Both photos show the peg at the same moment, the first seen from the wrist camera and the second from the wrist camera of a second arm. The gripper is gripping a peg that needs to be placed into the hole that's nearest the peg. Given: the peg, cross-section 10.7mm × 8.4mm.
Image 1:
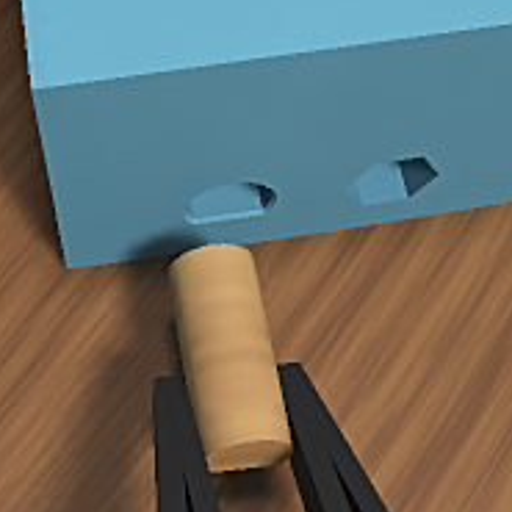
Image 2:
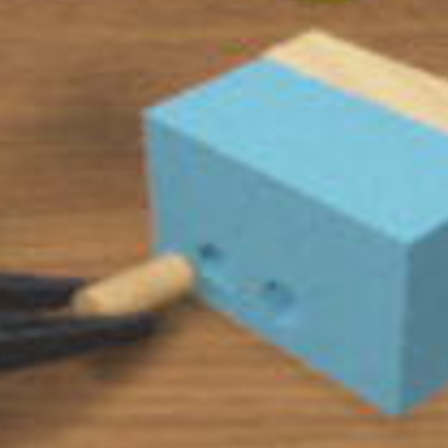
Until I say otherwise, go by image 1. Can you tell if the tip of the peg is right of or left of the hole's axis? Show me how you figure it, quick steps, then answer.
Tip at (210, 267), hole at (230, 206)
Gap along the axis ≈ 8.0 mm
Pushed straight in, it lands at (200, 210)
Its miss has a component of 29.9 px left
Scale that way ≈ 7.91 px/mm
Offset = 29.9 / 7.91 = 3.8 mm
=> left

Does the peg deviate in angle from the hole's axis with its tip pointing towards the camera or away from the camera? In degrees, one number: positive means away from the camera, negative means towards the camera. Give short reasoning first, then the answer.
If it were straight, the peg would be seen about 66° from end-on
It's seen about 60° from end-on
Its back end leans 66 - 60 = 6° towards the camera, so its tip points away from the camera
=> 6

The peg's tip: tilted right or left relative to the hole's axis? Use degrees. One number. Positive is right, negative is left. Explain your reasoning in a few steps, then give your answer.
Tip at (210, 267)
20 mm back along its center line: (238, 415)
If it were straight, that would be at (237, 422)
The difference has a component of 2.8 px right
At about 8.69 px/mm, that's 2.8 / 8.69 = 0.3 mm
Its back end leans asin(0.3 / 20) = 1° that way, so its tip points left
=> -1
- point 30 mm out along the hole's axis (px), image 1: (272, 433)
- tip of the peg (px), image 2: (177, 275)
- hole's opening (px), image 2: (214, 268)
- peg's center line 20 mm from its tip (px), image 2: (109, 305)
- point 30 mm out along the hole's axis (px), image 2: (113, 325)
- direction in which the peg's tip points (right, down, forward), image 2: [0.73, -0.35, 0.59]
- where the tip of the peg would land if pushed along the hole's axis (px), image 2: (203, 261)

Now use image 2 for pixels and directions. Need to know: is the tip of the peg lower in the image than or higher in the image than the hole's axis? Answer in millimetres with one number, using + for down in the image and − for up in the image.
-2.7

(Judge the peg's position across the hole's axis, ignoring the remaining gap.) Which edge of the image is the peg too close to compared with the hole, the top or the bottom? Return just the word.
top

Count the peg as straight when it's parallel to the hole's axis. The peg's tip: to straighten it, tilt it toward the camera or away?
Toward, by 4°.
